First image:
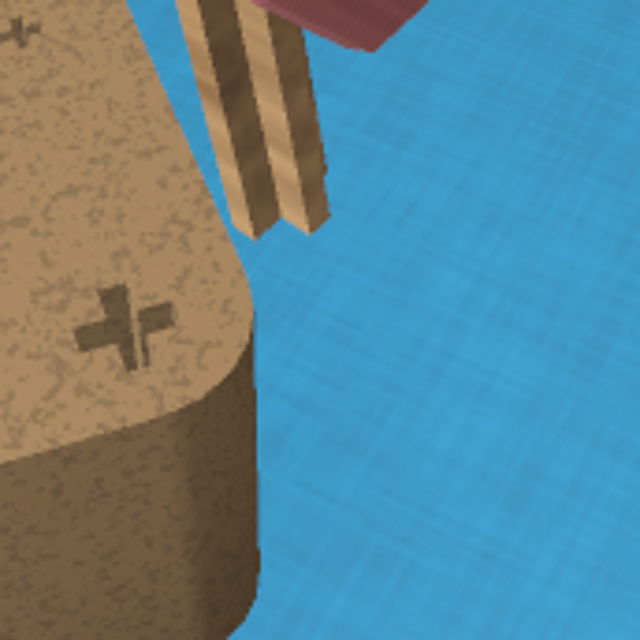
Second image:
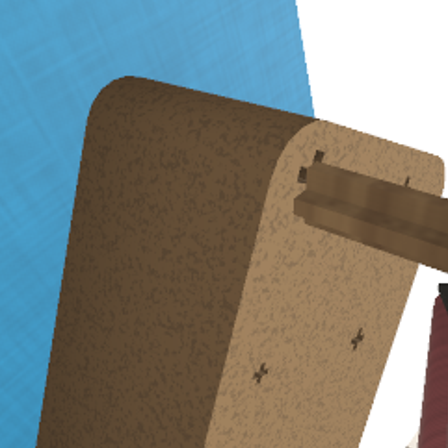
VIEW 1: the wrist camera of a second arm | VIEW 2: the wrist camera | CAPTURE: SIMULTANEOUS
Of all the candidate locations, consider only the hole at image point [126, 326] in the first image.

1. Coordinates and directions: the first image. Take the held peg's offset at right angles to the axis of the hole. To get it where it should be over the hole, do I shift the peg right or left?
left
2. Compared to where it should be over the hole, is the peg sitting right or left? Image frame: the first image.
right
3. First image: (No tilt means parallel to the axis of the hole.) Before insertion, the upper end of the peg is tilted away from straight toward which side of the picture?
Left
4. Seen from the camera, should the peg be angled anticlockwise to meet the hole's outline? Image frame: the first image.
No
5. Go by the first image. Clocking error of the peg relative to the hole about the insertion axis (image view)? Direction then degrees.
CCW 26 deg
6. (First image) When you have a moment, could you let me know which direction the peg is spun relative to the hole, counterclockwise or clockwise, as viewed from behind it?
Counterclockwise
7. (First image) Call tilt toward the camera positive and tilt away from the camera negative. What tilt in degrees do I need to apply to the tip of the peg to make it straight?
+2°
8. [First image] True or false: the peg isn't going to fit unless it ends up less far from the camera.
True
